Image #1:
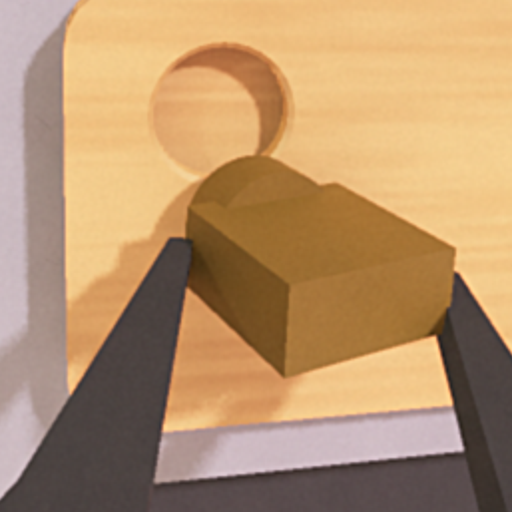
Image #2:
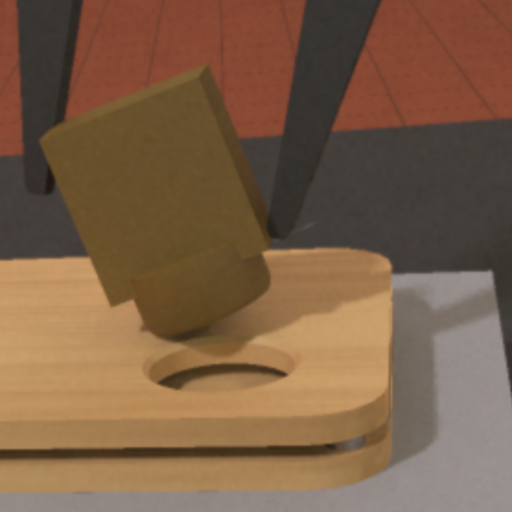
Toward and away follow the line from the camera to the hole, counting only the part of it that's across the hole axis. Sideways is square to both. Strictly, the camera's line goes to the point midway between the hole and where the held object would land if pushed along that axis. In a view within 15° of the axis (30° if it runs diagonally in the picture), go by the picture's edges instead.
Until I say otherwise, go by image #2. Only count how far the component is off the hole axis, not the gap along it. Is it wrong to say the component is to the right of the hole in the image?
Yes

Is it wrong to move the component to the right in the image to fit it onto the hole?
No

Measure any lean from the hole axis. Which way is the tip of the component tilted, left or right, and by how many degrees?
Right, 18 degrees

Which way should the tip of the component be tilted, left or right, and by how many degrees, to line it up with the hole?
Left, 18 degrees

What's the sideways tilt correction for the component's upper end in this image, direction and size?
Right, 18°

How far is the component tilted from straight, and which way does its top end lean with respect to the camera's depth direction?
4 degrees, top end away from the camera

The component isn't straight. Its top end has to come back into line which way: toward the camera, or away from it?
toward

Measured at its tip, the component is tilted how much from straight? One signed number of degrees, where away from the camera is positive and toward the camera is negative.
-4°

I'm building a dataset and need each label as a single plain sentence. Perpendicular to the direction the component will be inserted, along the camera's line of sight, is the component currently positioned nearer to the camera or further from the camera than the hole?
It is positioned further from the camera.
